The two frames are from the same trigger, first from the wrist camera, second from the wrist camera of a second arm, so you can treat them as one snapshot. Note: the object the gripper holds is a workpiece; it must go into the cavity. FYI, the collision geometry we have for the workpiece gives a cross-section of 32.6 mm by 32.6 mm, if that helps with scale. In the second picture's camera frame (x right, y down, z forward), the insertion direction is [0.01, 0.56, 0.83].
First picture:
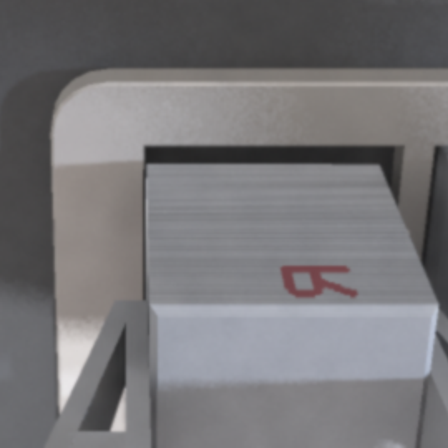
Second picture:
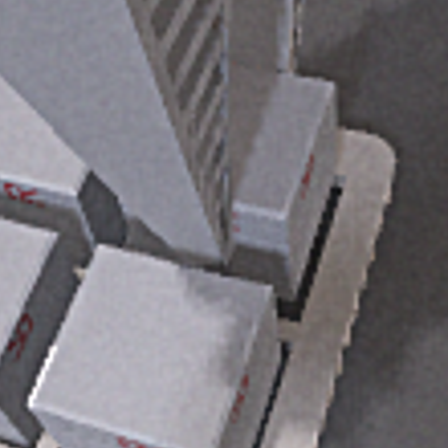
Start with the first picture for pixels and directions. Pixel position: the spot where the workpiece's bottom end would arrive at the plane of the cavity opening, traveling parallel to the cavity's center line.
[256, 256]
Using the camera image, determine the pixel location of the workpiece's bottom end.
[256, 257]
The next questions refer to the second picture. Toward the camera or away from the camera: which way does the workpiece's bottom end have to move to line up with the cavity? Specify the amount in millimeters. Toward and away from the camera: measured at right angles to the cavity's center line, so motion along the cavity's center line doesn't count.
2 mm toward
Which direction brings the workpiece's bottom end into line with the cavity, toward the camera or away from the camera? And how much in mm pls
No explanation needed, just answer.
2 mm toward
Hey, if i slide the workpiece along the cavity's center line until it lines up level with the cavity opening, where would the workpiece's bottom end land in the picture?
[241, 220]
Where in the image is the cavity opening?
[240, 227]
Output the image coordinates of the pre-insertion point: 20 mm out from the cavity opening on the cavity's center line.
[231, 170]
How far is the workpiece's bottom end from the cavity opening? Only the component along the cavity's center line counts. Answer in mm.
0 mm
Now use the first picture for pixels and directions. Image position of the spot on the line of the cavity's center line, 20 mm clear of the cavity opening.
[288, 352]
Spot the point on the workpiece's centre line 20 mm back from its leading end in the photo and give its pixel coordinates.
[275, 356]
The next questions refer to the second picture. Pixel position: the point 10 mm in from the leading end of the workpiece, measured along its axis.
[236, 192]
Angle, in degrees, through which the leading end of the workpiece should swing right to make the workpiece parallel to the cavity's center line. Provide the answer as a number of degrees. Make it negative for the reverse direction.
0
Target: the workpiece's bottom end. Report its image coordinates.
[240, 219]
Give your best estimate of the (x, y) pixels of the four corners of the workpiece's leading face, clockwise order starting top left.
[197, 149], [330, 177], [290, 298], [147, 264]
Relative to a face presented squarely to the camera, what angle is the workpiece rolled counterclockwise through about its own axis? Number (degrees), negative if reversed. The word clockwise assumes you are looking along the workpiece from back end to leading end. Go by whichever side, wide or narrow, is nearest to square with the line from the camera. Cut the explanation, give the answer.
-26
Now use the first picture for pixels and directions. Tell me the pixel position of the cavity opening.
[267, 254]
